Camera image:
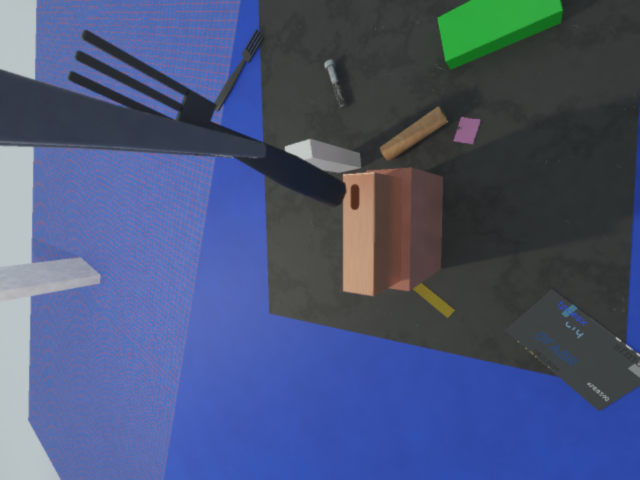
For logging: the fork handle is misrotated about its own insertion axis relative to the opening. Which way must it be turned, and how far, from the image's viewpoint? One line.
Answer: counterclockwise 18 degrees
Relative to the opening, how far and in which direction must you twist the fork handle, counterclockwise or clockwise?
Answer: Twist it 18° counterclockwise.
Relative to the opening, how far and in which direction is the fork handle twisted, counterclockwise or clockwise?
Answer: It's twisted 18° clockwise.
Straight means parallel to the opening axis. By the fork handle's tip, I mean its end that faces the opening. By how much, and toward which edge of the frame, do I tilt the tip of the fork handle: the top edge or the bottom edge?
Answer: 14° toward the top edge
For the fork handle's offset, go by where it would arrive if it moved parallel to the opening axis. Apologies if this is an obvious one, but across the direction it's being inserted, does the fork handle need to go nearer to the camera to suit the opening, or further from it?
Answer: further
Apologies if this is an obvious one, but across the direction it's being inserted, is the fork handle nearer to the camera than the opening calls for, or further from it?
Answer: nearer
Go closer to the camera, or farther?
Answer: Farther.
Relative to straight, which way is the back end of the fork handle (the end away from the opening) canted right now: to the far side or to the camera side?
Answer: Far side
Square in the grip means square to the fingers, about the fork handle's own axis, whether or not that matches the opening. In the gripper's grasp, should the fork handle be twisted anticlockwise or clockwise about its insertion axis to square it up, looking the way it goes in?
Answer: Anticlockwise
